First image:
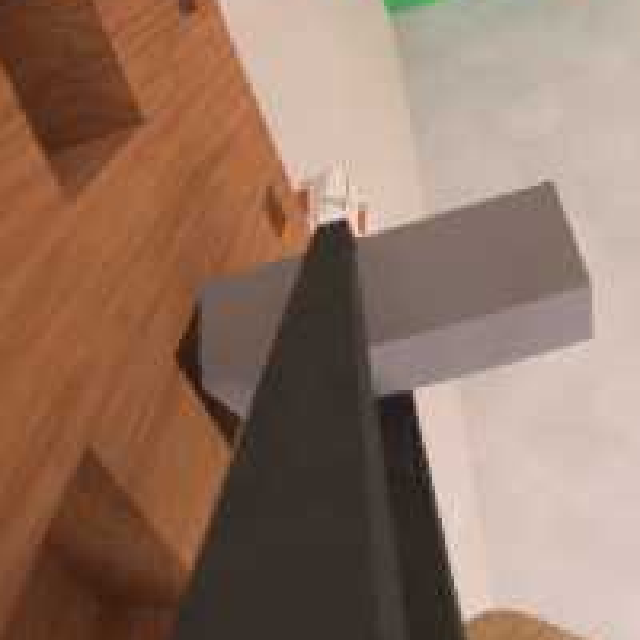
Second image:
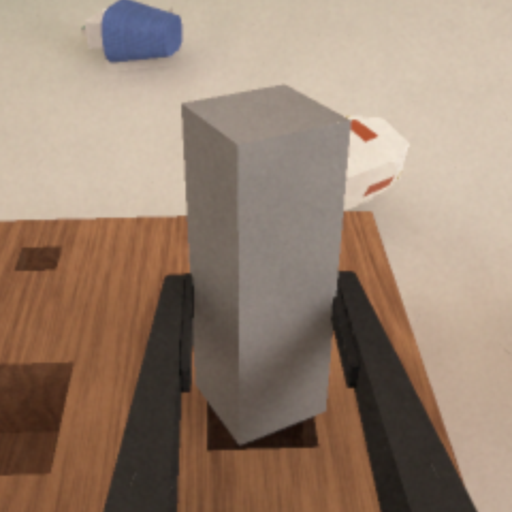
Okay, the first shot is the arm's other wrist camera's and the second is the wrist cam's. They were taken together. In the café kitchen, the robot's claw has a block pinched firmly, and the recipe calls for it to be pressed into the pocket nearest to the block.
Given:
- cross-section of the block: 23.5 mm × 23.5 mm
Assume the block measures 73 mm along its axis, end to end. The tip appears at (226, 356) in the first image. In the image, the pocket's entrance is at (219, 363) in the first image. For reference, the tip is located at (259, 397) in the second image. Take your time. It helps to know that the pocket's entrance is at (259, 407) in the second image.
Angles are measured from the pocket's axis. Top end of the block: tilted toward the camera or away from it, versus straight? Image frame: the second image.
Away

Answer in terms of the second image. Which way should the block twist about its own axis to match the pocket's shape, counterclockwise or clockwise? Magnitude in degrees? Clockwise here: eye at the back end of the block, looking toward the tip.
Clockwise, 26°

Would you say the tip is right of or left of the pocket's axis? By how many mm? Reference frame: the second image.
Left, 0.2 mm

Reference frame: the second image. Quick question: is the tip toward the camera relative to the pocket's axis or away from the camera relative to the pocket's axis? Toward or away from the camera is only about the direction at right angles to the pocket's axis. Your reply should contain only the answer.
Away

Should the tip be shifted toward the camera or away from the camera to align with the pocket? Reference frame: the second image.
Toward

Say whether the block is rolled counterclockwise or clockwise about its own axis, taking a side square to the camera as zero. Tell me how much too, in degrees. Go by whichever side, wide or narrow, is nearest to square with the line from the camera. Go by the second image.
Counterclockwise, 30°

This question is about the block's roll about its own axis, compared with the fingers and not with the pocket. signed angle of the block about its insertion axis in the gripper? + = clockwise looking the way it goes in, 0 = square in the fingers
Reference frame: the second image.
-26°
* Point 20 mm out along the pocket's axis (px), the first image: (308, 345)
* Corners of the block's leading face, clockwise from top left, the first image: (199, 281), (247, 330), (253, 426), (201, 386)
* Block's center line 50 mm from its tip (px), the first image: (462, 294)
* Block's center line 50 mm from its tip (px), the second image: (262, 217)
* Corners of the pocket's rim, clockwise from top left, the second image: (206, 371), (306, 368), (319, 447), (206, 450)
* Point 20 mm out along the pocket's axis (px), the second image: (260, 347)
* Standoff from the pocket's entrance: 1.2 mm
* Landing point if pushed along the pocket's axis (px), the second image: (259, 401)
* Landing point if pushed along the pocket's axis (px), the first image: (221, 357)
